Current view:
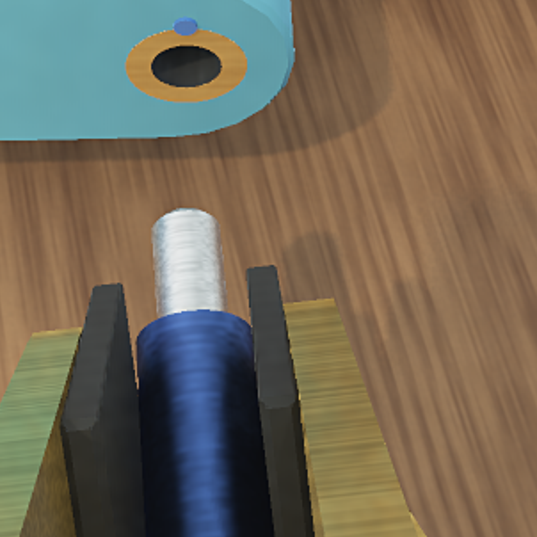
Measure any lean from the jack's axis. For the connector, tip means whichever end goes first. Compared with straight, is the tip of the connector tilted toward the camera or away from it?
The tip is tilted 4° away from the camera.
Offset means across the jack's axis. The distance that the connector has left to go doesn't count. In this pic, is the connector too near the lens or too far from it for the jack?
Too near
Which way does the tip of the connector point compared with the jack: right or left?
Left
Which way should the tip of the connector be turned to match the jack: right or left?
Right
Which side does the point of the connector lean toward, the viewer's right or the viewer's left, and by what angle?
The viewer's left, 3°
